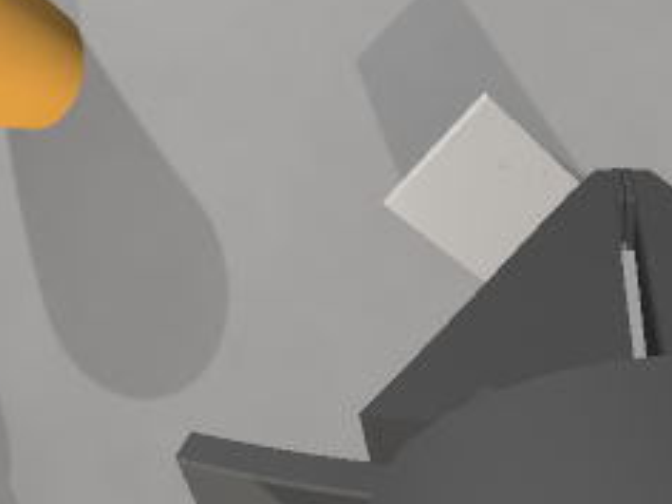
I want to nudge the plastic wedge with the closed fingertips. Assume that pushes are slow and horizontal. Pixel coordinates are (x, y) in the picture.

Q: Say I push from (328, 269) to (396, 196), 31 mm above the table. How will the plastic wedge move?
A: It slides, and turns clockwise by about 10° (seen from above).
